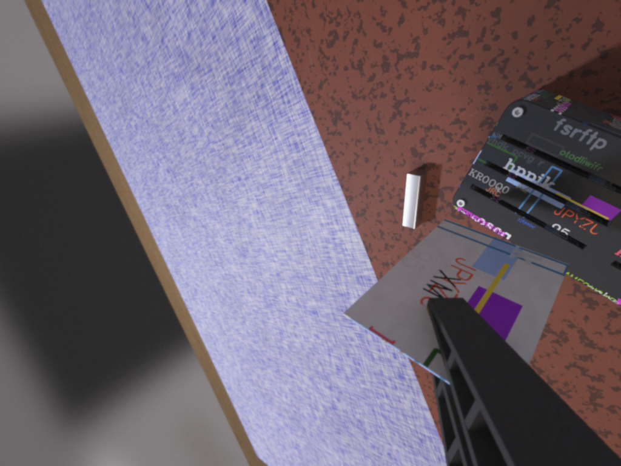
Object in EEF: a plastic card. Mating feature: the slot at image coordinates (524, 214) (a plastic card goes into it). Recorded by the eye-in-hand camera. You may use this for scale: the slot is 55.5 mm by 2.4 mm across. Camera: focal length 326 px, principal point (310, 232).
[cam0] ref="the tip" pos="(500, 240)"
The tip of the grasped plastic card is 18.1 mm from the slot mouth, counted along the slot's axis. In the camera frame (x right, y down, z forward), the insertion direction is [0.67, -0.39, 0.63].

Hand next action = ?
Turn the plastic card 13° clockwise, as seen from its rear end. Move the plastic card 3.4 mm right and 7.5 mm up in the image. Then guide it straight in.

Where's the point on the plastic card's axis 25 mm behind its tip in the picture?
(482, 265)

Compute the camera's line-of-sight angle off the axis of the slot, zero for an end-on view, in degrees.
24

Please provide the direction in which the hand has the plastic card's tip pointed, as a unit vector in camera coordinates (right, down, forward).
[0.67, -0.42, 0.61]

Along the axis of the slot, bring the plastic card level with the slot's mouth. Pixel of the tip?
(511, 225)

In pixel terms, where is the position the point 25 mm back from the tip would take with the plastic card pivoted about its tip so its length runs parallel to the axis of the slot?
(483, 263)
